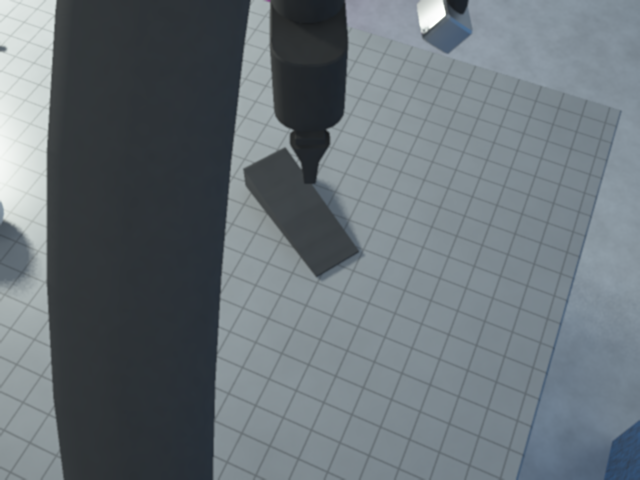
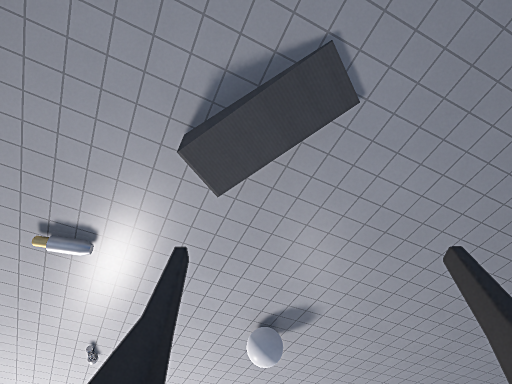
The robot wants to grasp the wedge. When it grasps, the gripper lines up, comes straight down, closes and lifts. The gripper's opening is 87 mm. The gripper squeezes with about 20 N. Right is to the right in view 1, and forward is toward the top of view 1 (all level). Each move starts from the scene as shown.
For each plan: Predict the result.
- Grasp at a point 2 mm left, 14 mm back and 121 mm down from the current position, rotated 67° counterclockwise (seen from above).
It slips out as the fingers close.
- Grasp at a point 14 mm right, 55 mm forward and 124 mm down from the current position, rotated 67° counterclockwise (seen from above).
A finger hits the wedge on the way in.
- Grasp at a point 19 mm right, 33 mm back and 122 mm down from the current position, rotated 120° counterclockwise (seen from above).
The fingers miss it, and close on air.
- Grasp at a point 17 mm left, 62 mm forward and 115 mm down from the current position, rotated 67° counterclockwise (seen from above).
It slips out as the fingers close.
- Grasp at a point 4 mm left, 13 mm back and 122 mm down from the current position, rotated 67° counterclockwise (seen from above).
It slips out of the fingers as they lift.
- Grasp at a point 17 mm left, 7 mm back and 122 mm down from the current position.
A finger hits the wedge on the way in.
